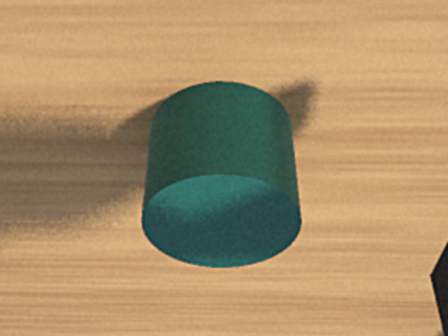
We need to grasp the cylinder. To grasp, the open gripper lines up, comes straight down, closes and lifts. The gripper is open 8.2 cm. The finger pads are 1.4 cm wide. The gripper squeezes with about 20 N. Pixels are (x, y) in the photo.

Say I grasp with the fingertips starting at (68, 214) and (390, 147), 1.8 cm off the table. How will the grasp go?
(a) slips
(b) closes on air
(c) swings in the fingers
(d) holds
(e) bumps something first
d
